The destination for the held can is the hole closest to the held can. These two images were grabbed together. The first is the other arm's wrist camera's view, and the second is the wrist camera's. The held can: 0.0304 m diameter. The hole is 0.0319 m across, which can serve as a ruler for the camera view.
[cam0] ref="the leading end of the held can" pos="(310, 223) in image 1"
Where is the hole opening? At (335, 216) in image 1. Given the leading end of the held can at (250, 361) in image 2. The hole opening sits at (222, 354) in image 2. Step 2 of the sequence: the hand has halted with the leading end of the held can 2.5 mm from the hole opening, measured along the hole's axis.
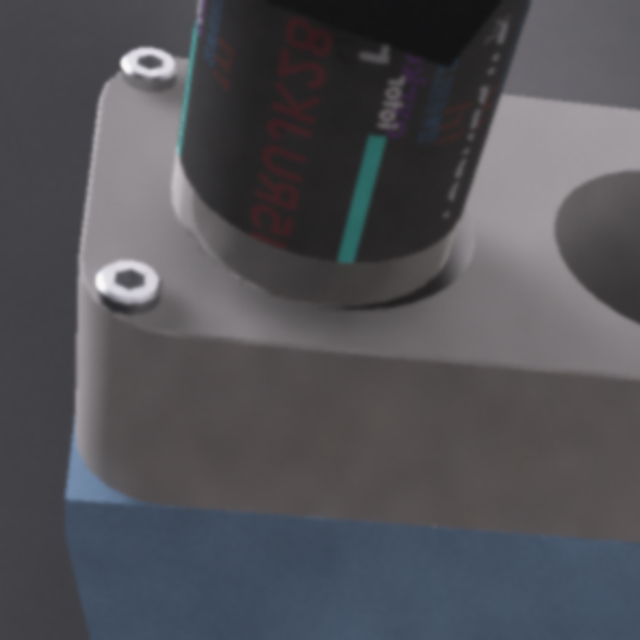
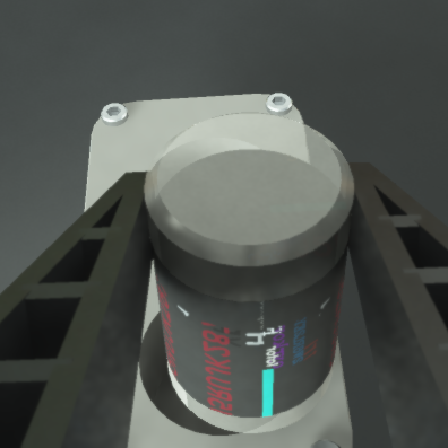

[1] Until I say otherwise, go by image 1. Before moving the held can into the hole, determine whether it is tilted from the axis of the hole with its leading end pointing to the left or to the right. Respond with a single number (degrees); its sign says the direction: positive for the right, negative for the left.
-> -3

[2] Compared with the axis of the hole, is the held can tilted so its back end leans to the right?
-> Yes

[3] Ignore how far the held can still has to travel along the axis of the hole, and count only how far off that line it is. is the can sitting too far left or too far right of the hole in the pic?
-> too far left

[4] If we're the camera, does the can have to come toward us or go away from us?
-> away from us

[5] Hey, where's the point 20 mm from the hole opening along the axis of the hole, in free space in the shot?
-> (363, 53)

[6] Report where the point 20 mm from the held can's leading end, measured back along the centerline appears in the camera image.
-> (348, 59)

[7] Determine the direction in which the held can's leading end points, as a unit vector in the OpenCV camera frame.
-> [-0.20, 0.61, 0.76]

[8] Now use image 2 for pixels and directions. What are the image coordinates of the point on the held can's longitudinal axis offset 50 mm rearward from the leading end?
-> (248, 174)

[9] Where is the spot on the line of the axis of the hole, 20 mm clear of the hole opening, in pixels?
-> (217, 296)

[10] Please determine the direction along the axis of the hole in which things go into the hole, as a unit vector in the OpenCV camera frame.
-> [0.03, 0.69, 0.73]

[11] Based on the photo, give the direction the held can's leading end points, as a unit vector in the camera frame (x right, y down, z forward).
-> [0.02, 0.72, 0.69]

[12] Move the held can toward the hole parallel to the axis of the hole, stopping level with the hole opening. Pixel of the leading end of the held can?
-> (251, 367)

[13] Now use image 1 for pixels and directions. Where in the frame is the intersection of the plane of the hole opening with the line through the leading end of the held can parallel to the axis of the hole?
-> (307, 242)
